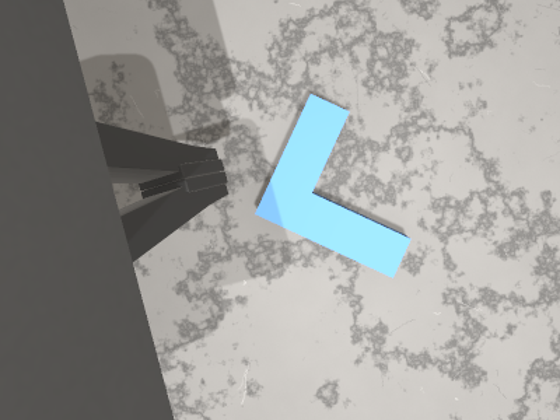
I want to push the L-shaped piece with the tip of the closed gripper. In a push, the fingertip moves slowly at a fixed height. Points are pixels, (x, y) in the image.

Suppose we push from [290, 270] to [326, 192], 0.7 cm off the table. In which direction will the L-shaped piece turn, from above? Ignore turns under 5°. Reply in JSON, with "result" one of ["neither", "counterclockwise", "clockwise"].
{"result": "neither"}
